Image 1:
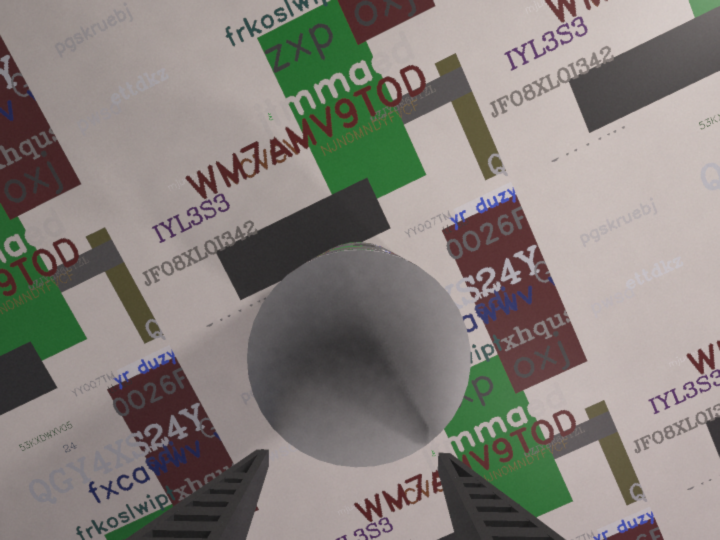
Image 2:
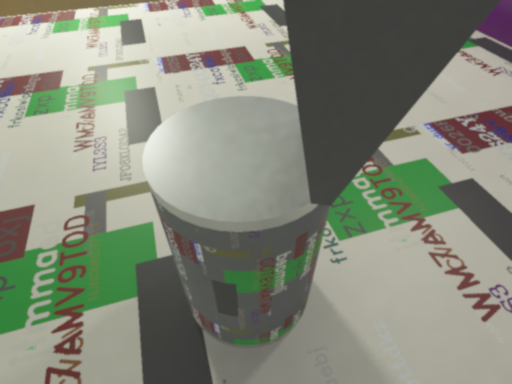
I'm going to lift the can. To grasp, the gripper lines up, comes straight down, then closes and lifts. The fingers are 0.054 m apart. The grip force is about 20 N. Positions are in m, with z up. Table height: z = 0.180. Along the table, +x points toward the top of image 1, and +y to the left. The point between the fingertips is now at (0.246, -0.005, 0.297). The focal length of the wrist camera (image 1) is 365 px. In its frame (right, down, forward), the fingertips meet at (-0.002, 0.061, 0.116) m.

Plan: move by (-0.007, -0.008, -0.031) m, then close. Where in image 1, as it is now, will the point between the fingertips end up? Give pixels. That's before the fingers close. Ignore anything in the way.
(373, 428)

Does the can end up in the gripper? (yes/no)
no

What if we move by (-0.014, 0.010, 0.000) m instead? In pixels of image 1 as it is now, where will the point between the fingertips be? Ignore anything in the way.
(323, 501)

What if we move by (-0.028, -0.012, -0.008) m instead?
(388, 520)

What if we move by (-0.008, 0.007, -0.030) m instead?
(338, 432)

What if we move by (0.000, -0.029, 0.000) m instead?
(443, 459)

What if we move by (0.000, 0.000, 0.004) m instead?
(353, 467)

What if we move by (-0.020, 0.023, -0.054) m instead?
(305, 428)

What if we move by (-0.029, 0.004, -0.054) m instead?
(347, 448)

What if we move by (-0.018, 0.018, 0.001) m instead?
(298, 512)
